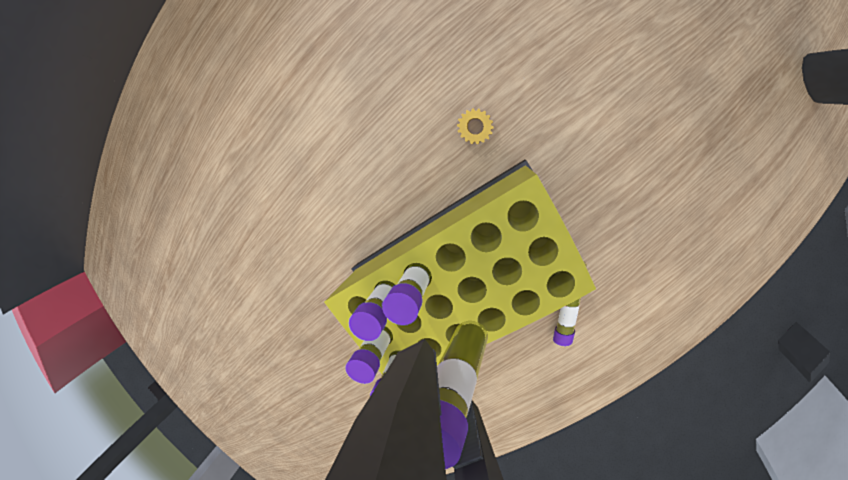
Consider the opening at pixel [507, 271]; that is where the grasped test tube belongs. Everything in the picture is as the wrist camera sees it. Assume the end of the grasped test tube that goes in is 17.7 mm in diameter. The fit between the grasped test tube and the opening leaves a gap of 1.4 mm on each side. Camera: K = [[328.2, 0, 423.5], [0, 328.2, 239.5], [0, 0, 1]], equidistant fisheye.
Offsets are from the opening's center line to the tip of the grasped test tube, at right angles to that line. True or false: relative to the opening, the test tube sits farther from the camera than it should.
True

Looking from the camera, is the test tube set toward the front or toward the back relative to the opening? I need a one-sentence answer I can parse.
It is set toward the back.

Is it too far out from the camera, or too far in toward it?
Too far out from the camera, 10.8 mm.

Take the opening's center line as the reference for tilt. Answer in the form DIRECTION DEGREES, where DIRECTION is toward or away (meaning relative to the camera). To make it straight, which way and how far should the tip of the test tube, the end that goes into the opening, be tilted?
toward 9

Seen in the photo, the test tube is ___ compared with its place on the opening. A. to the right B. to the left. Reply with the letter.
B

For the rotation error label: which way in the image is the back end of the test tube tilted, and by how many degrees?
Left, 5°
